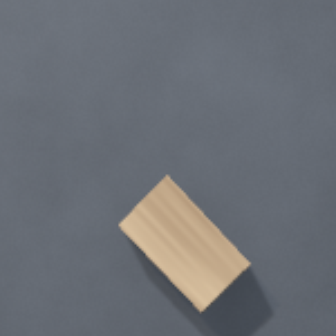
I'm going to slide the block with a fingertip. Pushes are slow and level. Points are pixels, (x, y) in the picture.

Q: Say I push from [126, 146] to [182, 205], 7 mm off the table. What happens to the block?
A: It slides, and turns clockwise by about 25° (seen from above).
